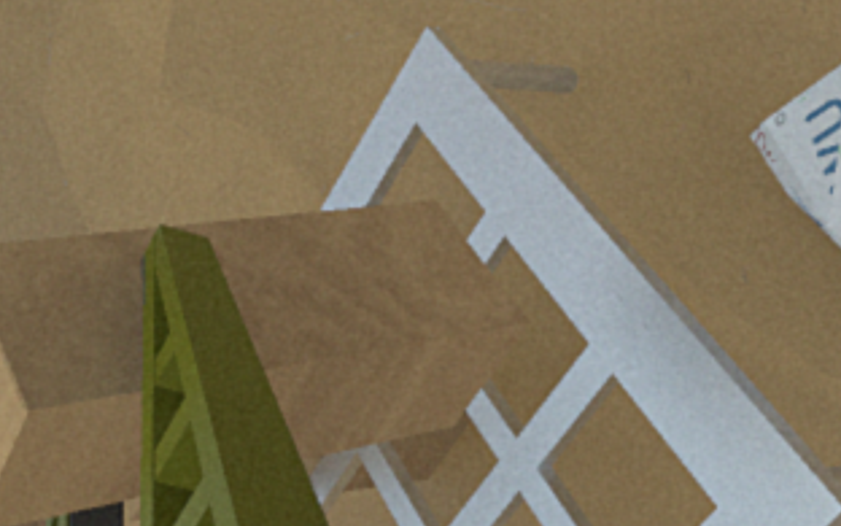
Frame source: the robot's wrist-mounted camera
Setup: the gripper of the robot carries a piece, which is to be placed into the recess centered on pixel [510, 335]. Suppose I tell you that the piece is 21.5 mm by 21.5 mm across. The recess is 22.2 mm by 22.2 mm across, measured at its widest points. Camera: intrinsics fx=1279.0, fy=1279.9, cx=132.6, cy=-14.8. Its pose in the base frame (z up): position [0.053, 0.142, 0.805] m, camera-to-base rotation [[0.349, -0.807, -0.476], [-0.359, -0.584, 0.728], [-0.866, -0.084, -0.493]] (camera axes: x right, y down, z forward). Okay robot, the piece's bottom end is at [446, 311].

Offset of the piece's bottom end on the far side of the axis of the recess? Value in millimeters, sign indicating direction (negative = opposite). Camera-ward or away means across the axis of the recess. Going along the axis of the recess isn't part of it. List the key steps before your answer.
Tip at [446, 311], recess at [510, 335]
Gap along the axis ≈ 29.3 mm
Pushed straight in, it lands at [593, 303]
Its miss has a component of 86.8 px toward the camera
Scale that way ≈ 5.0 px/mm
Offset = 86.8 / 5.0 = 17.4 mm
So: -17.4

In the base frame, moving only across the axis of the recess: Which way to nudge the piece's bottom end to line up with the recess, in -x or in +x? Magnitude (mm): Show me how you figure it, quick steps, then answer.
Move down in the image ≈ 4.0 mm, along [-0.62, -0.78, 0.00]
Move away from the camera ≈ 17.4 mm, along [-0.78, 0.62, 0.00]
x: 4.0 × -0.62 + 17.4 × -0.78 = -16.1 mm
So: -x, 16.1 mm

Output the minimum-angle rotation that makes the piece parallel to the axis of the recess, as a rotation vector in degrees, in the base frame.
[-3, 3, 0]

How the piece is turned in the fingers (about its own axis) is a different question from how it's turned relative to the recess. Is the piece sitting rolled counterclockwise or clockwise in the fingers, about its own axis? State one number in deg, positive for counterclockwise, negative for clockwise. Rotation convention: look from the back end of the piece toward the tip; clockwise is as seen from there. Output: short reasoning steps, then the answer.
Across its tip, its midline runs from [403, 252] to [492, 375]
Square in the fingers, that would run from [402, 253] to [493, 374]
So it's rolled about 2° clockwise
So: -2

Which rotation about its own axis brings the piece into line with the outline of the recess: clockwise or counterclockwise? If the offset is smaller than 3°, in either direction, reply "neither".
neither

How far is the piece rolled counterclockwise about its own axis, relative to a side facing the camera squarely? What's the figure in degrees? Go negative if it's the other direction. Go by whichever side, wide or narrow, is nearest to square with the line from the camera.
34

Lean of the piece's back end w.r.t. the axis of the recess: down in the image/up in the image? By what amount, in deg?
down, 4°

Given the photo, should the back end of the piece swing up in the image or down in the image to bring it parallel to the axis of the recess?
up

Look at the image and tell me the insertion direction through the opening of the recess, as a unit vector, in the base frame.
[0.00, 0.00, -1.00]
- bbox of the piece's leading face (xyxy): [371, 199, 532, 426]
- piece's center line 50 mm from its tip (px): [133, 362]
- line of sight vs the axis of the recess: 44°
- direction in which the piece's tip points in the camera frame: [0.86, 0.01, 0.51]
